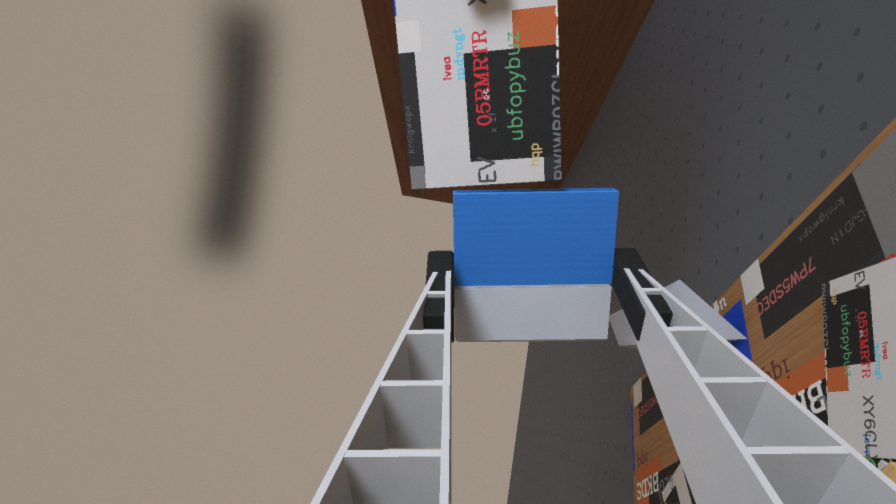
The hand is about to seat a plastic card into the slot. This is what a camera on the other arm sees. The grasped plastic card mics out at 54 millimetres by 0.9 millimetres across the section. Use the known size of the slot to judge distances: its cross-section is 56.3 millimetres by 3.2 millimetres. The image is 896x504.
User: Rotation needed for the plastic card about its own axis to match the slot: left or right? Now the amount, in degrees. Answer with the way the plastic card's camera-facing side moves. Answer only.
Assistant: right, 6 degrees
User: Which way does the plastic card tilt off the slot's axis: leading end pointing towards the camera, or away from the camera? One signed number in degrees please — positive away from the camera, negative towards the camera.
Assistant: -2
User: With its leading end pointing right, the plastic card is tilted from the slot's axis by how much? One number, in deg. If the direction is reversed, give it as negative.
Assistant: 4
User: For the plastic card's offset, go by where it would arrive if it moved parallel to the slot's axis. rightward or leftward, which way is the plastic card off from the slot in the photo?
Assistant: leftward
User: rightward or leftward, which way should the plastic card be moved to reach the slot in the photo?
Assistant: rightward
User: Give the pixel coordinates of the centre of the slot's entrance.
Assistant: (534, 190)
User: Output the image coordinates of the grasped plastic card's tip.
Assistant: (485, 184)
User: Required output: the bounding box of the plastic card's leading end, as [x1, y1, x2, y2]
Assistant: [415, 180, 557, 189]
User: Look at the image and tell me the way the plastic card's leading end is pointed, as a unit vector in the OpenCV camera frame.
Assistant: [0.08, 0.96, 0.25]
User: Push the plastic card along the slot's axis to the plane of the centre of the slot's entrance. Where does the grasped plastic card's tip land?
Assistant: (485, 191)
